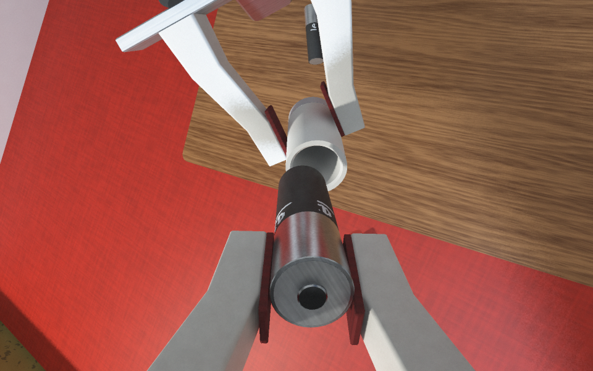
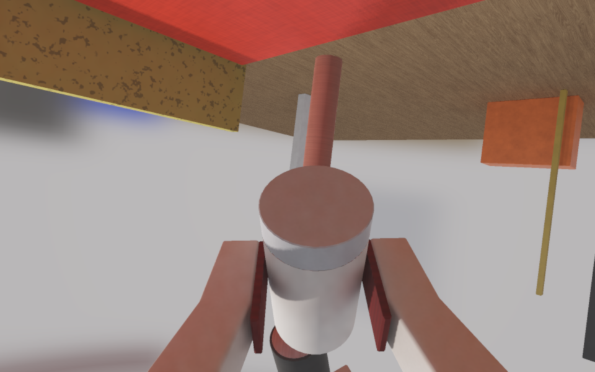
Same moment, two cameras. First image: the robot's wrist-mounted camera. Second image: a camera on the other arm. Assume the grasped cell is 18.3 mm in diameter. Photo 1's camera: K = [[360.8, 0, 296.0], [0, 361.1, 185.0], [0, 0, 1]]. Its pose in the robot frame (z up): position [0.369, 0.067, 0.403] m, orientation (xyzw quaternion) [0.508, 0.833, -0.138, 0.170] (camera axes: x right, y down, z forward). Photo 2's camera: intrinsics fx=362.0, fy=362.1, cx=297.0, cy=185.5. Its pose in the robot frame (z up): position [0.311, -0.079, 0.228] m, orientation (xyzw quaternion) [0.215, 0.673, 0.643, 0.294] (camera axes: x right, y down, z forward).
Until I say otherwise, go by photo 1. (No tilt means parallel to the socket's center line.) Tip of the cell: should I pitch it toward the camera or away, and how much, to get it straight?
Toward, 13°
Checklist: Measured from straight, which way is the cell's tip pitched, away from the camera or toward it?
The tip is pitched 13° away from the camera.
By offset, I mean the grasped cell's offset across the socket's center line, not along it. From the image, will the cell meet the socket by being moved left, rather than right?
No
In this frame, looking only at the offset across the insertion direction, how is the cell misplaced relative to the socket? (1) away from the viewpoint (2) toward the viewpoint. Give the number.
1
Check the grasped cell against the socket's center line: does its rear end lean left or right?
right
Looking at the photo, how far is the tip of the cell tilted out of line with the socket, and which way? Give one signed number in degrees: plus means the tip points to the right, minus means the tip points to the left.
-2°
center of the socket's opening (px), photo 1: [316, 168]
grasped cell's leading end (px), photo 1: [302, 188]
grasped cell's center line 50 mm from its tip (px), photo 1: [308, 257]
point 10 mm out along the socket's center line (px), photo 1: [317, 181]
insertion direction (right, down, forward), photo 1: [0.00, -0.55, 0.84]
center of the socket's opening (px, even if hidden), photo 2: [314, 313]
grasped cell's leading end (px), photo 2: [296, 335]
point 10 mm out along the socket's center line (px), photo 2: [314, 328]
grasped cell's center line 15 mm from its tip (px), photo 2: [302, 362]
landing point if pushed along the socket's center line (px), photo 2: [295, 317]
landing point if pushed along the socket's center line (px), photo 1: [301, 171]
